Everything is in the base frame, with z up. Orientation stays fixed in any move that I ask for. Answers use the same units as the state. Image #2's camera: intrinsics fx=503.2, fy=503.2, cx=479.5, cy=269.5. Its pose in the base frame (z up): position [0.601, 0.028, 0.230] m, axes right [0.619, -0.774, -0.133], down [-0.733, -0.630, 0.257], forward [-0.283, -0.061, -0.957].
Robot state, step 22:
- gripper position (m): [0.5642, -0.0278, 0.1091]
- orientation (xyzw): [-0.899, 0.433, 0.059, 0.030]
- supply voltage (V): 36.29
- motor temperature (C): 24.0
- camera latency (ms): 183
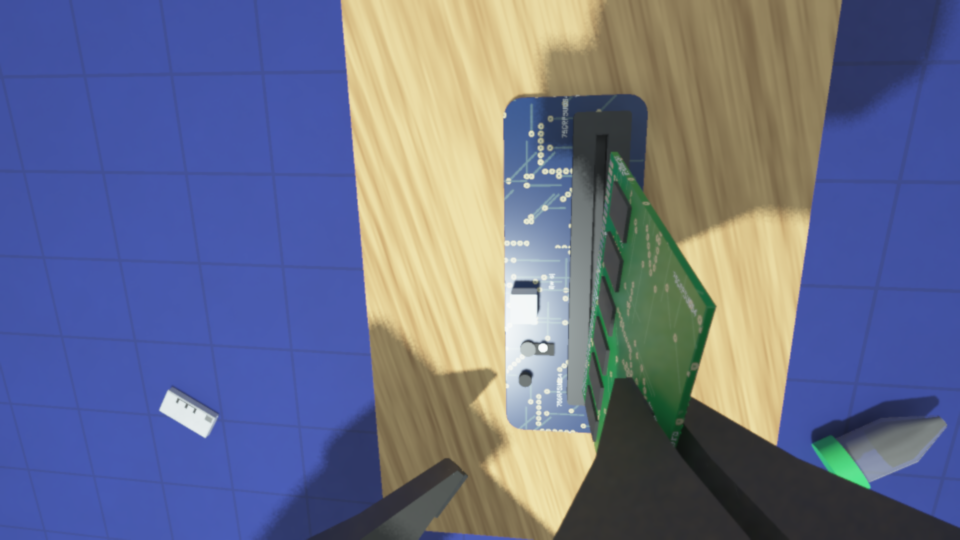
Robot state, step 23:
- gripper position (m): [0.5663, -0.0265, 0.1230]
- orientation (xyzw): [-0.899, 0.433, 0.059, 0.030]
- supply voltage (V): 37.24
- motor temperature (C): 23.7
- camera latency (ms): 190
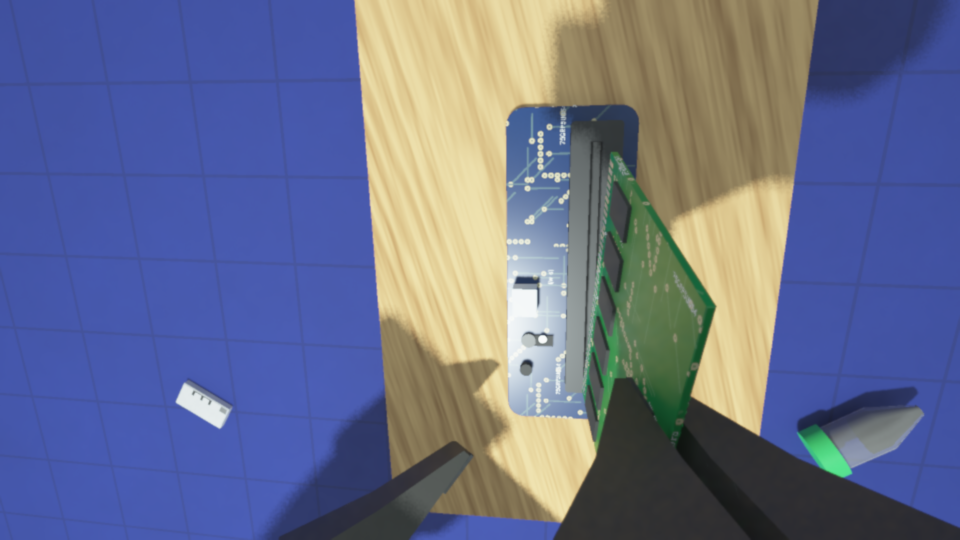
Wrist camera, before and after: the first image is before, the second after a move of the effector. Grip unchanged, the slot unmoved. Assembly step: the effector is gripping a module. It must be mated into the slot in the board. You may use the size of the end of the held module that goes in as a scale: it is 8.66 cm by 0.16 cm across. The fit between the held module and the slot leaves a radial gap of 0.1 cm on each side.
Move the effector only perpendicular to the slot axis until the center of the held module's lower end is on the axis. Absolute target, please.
[0.5662, -0.0282, 0.1230]
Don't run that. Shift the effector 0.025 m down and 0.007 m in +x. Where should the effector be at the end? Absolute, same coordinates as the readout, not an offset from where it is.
[0.5733, -0.0265, 0.0980]
